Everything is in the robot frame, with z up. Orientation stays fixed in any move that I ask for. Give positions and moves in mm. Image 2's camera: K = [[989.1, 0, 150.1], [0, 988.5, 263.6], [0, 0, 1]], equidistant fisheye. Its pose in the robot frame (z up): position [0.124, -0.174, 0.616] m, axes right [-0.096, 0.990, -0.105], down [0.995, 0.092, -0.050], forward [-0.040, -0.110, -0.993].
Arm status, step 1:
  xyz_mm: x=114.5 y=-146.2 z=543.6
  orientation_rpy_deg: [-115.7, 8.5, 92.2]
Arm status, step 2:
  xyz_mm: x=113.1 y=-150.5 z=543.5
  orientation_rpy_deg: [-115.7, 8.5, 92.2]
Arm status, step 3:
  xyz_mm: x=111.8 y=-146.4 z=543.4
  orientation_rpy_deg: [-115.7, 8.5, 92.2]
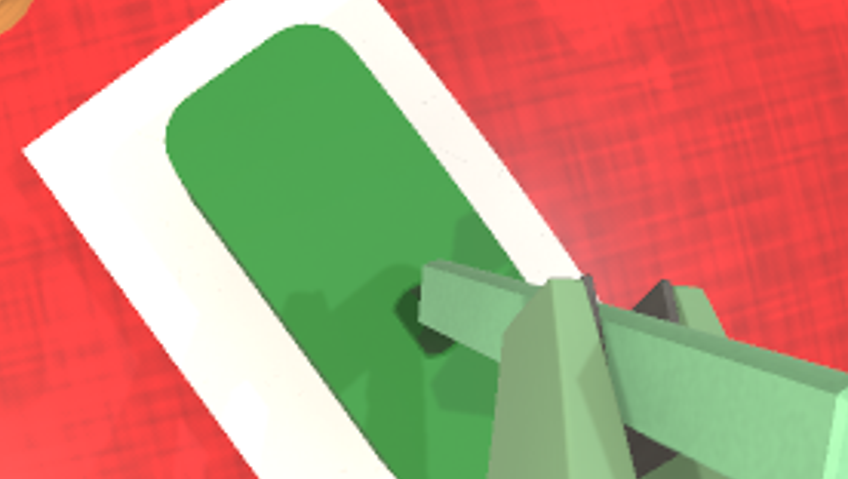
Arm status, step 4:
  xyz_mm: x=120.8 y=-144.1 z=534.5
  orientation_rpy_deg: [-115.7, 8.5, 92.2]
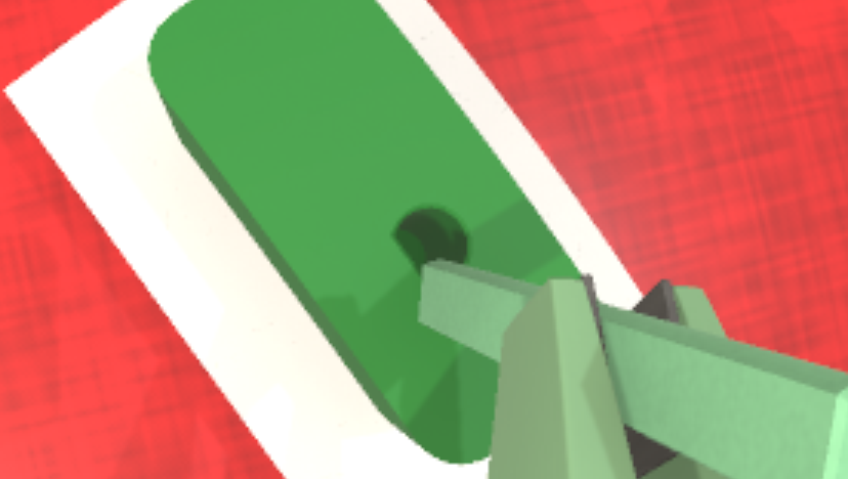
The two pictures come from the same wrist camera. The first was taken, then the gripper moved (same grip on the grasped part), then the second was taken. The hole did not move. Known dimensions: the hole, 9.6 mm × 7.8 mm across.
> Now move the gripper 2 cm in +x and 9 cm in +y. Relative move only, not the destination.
x=20.0 y=90.0 z=0.0
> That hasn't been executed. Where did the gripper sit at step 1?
x=114.5 y=-146.2 z=543.6
